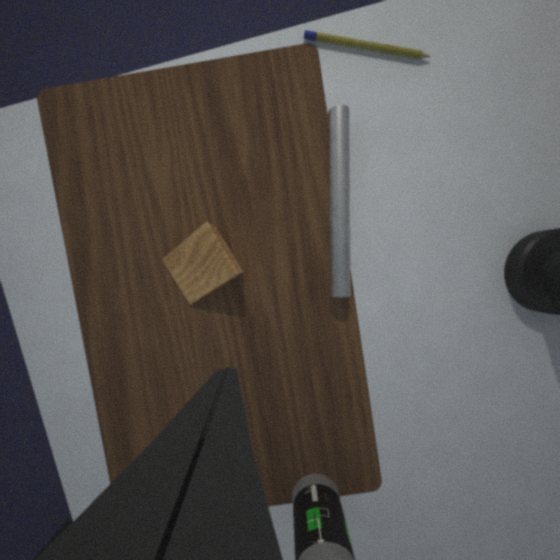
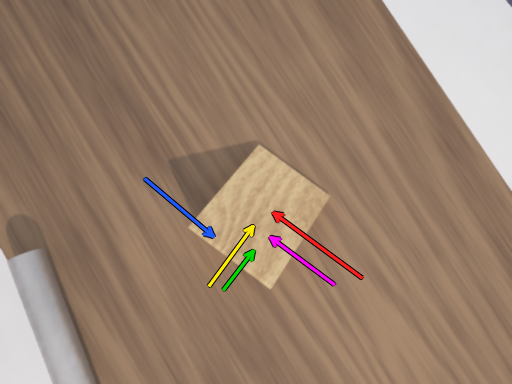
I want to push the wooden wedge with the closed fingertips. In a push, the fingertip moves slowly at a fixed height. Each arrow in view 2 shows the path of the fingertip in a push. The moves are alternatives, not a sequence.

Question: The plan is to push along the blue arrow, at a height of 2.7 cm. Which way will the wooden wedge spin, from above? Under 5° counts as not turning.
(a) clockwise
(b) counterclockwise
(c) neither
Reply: b

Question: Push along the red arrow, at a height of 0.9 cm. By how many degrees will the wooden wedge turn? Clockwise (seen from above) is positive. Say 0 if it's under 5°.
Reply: -25
